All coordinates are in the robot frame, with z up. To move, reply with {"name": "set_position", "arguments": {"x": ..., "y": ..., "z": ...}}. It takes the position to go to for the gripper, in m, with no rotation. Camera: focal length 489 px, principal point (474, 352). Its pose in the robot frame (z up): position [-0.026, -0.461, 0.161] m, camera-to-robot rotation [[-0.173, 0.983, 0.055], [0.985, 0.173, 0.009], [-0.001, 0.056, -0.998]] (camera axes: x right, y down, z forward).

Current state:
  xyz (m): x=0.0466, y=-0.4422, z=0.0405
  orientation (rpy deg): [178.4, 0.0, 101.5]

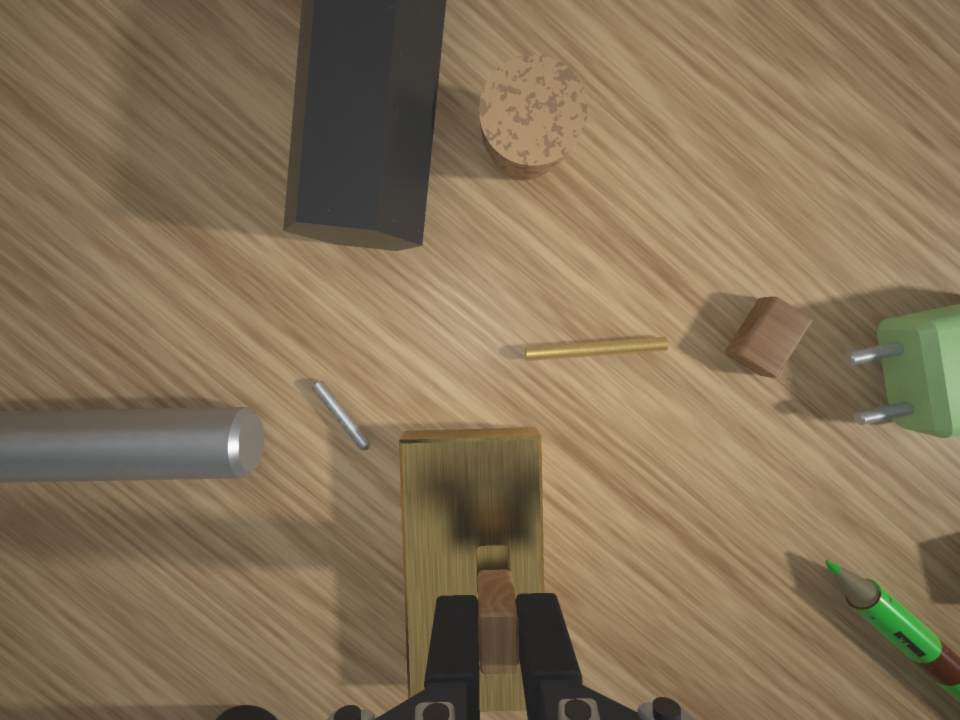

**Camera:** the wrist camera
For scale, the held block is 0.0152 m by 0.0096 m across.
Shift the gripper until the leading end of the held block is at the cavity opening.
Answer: {"name": "set_position", "arguments": {"x": 0.0468, "y": -0.4422, "z": 0.0267}}
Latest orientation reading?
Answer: [178.4, 0.0, 101.5]
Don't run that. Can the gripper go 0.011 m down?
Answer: {"name": "set_position", "arguments": {"x": 0.0466, "y": -0.4422, "z": 0.0295}}
